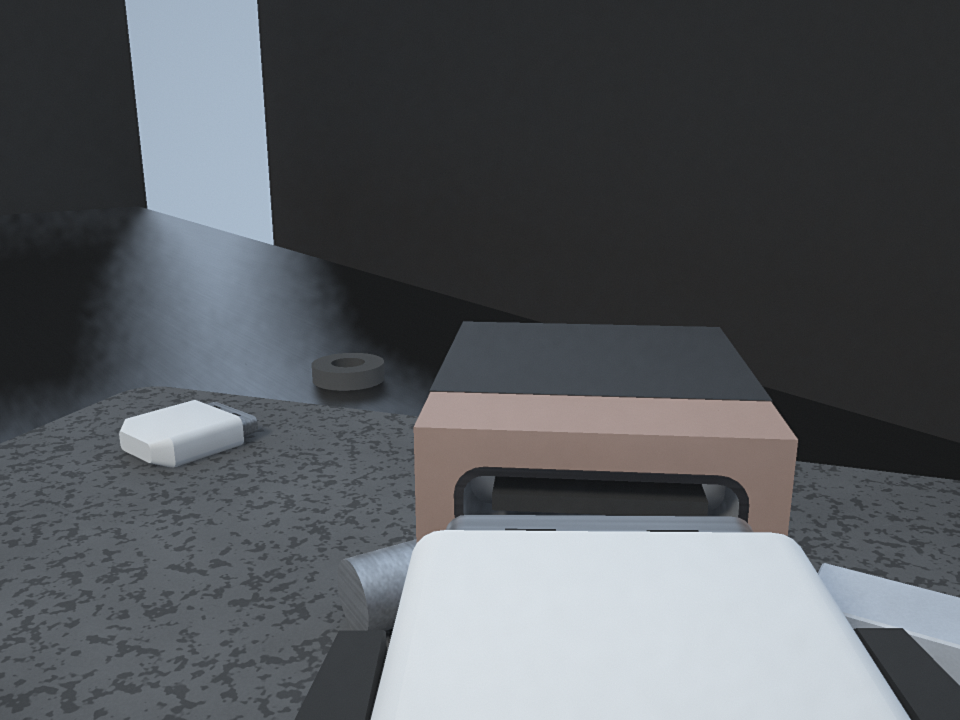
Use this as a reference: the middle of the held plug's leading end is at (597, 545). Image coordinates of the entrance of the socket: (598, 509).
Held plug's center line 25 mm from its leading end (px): (623, 698)
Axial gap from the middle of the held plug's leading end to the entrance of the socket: 12.5 mm
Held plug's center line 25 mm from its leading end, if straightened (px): (608, 696)
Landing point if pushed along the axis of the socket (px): (593, 496)
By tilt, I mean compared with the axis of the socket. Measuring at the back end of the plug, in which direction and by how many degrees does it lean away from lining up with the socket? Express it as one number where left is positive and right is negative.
-3°
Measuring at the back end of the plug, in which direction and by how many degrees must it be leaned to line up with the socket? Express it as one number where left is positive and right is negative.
+3°
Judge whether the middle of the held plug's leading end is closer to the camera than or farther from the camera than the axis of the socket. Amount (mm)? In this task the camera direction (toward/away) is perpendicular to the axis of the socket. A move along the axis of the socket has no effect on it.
Closer, 1.8 mm
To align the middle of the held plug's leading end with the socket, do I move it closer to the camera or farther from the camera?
Farther
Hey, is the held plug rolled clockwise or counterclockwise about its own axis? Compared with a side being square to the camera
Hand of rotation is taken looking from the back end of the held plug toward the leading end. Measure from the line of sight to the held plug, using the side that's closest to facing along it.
Clockwise
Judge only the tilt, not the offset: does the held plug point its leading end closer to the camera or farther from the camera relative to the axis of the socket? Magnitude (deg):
0°
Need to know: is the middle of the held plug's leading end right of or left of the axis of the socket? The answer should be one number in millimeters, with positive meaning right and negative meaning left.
-0.5
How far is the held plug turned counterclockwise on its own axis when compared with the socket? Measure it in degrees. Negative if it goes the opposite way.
1
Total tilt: 3°
